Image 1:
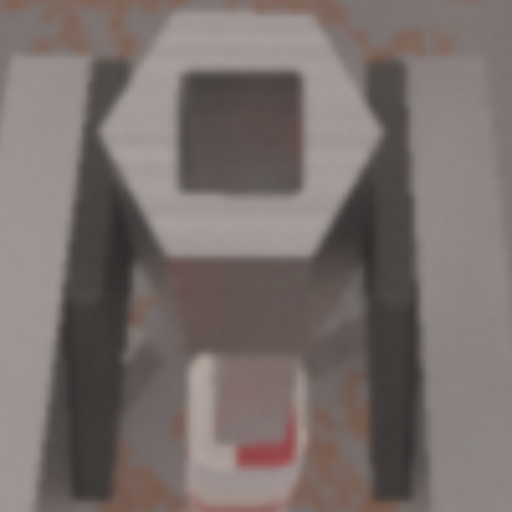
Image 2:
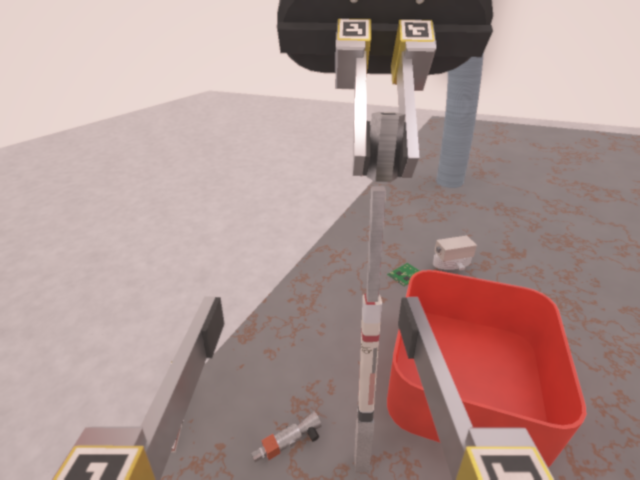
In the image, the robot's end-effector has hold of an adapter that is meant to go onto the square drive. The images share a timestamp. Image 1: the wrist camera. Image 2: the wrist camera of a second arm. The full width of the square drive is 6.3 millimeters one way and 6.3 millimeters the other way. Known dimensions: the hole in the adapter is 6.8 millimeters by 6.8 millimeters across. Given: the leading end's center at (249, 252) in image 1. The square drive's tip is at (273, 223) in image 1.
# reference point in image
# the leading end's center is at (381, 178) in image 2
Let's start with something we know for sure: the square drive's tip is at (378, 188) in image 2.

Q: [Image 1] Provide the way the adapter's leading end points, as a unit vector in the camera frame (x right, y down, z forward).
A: [-0.01, 0.44, 0.90]

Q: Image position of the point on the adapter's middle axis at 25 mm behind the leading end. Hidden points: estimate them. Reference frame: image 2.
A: (387, 124)

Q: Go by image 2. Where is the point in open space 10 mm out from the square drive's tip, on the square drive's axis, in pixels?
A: (379, 168)

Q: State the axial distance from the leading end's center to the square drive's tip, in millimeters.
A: 4.3 mm

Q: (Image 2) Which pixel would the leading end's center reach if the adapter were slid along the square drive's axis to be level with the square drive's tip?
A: (381, 186)

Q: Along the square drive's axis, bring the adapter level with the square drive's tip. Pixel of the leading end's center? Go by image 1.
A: (248, 268)

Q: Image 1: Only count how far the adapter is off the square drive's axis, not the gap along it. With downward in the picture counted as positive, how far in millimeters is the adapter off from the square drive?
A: +2.9 mm

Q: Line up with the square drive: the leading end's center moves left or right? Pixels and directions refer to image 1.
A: Right

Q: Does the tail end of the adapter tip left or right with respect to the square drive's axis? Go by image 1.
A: Left

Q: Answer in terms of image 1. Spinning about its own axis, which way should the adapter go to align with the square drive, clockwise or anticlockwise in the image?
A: It should go anticlockwise.

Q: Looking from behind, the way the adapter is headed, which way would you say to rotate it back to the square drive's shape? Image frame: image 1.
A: Counterclockwise.

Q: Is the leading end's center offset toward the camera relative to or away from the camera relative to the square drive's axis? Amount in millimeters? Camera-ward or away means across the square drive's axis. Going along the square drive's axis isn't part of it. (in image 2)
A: Away, 3.1 mm

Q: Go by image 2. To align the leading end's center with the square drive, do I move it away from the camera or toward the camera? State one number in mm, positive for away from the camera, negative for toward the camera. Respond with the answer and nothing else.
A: -3.1
